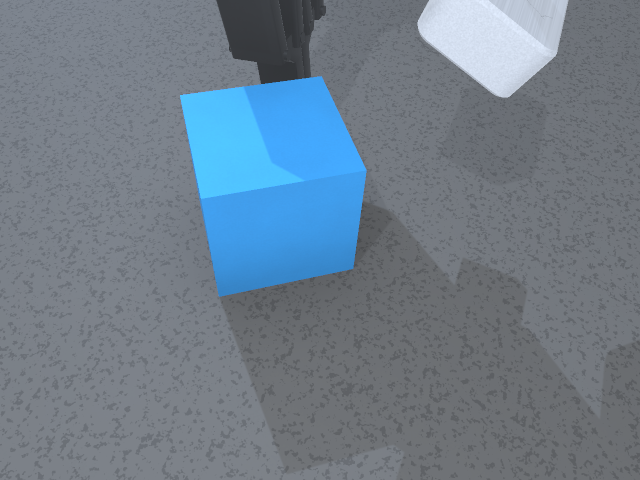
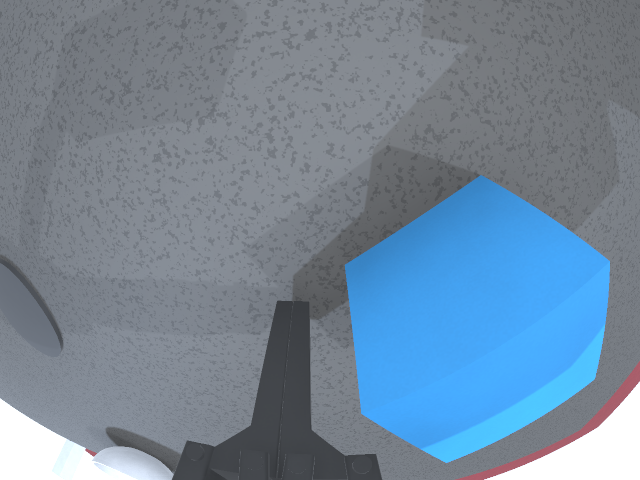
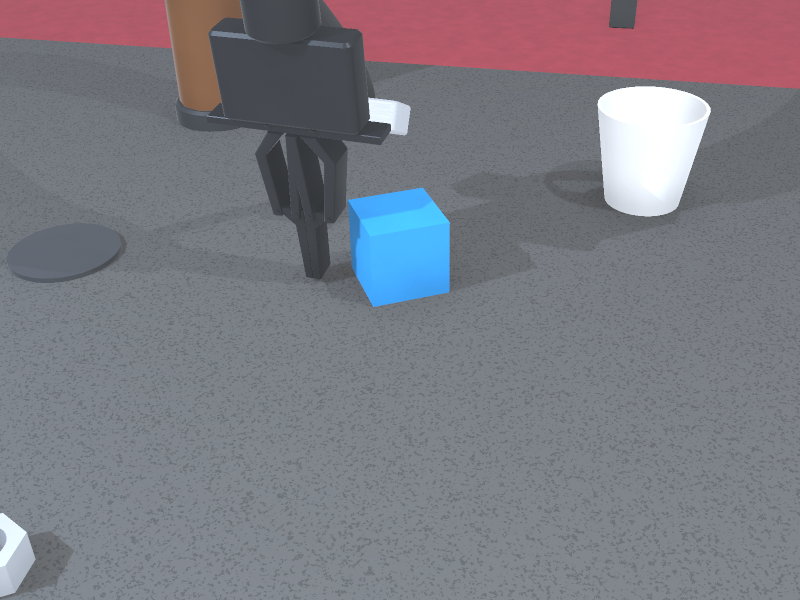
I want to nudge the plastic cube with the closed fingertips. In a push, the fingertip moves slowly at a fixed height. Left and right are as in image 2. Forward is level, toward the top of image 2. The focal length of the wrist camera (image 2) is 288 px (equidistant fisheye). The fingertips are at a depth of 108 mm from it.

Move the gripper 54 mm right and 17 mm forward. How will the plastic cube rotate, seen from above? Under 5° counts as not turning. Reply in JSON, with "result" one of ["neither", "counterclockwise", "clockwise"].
{"result": "clockwise"}

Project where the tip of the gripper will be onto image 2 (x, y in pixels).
[438, 282]
